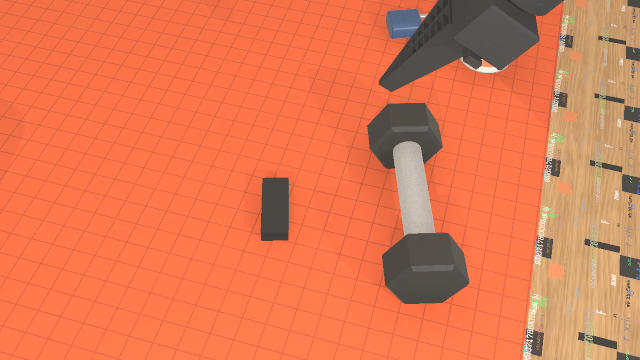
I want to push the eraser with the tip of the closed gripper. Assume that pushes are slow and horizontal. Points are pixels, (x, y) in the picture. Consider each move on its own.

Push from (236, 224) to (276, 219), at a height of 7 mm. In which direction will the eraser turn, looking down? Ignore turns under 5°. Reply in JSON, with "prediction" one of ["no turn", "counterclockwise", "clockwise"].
{"prediction": "counterclockwise"}

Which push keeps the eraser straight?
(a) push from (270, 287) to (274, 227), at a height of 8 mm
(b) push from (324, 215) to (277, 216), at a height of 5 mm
(a)

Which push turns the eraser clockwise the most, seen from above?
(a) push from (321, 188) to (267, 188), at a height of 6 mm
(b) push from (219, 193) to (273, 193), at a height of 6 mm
(b)
